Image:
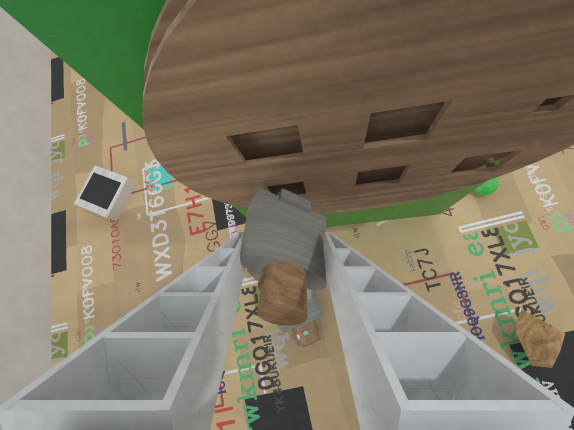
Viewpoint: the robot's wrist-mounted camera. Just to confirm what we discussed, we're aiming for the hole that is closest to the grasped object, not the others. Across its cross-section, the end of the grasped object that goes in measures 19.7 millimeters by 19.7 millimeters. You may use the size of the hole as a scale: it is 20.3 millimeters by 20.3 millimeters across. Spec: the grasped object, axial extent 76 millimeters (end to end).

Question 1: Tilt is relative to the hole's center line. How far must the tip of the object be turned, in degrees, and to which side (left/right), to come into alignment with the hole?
5 degrees, left

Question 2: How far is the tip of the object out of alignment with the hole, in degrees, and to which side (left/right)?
5 degrees, right

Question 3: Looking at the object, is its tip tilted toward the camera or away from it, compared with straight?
away

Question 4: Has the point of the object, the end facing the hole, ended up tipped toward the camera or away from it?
Away from it

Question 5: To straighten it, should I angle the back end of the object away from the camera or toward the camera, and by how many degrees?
Away from the camera, 29 degrees

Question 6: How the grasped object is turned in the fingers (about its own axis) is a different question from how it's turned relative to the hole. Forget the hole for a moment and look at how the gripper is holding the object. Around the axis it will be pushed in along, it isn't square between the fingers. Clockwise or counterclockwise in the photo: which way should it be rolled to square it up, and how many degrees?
counterclockwise, 29 degrees

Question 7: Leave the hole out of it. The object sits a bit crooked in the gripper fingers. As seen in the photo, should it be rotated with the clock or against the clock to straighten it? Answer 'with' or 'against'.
against
